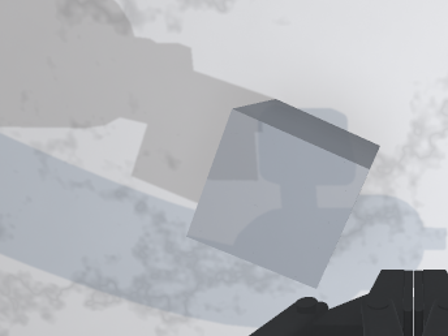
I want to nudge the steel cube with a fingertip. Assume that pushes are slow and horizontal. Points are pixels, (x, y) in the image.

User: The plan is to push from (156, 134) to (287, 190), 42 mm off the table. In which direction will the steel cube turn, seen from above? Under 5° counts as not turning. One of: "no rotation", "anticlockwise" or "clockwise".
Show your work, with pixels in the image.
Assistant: In the image, it goes mostly right.
The center of mass is at (294, 185). Projected to the push's height, it's at (289, 191).
The push's line passes through the center of mass.
Pushing right, through the center of mass, slides it with almost no turn.
Answer: no rotation
